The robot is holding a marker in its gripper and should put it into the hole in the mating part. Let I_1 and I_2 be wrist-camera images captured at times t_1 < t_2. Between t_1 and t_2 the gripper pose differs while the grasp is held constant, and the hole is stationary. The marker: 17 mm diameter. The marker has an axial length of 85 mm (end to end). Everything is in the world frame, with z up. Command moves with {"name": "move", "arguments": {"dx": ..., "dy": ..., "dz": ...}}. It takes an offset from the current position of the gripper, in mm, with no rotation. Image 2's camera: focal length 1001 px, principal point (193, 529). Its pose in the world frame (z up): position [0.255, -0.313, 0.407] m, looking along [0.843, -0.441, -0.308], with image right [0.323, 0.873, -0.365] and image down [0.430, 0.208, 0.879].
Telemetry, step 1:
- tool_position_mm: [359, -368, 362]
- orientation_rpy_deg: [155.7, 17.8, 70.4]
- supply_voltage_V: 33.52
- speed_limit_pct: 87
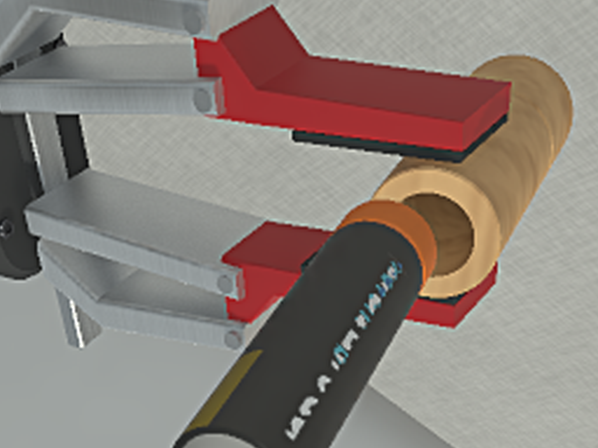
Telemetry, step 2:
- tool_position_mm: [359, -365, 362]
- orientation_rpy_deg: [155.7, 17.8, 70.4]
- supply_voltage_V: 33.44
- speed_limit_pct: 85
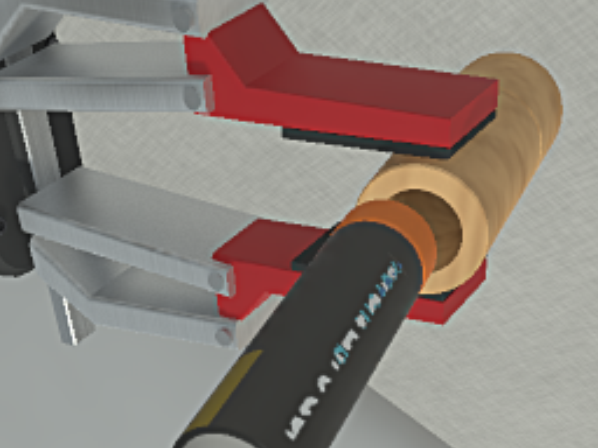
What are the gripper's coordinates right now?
[359, -365, 362]
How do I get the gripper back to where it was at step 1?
{"name": "move", "arguments": {"dx": 0, "dy": -3, "dz": 0}}
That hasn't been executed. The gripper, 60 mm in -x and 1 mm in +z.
{"name": "move", "arguments": {"dx": -60, "dy": 0, "dz": 1}}
